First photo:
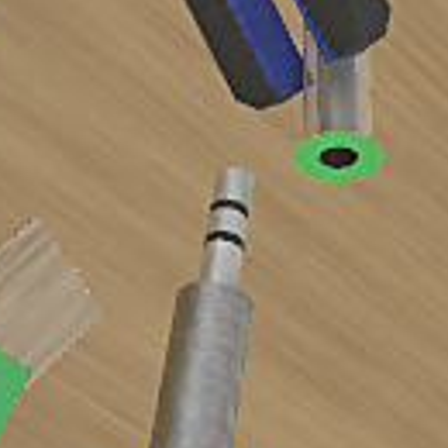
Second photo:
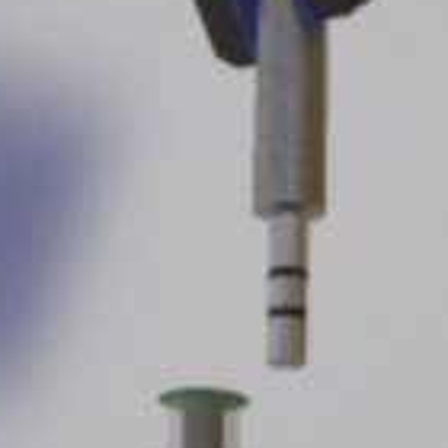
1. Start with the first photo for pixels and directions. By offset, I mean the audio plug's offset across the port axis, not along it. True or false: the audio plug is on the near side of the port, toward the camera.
False

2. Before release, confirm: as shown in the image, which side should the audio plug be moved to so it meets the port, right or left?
Right

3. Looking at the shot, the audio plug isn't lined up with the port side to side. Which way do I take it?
Right

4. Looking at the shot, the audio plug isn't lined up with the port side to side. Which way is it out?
Left

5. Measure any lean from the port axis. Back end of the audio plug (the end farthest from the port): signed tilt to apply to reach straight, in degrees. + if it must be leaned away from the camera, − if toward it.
4°

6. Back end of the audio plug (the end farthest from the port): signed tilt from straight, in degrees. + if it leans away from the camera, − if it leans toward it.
-4°

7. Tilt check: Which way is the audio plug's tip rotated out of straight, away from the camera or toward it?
The tip is rotated 4° away from the camera.

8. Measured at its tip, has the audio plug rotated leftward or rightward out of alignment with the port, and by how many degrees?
Rightward, 6°

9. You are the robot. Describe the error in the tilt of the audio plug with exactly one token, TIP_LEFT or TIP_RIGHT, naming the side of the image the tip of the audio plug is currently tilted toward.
TIP_RIGHT
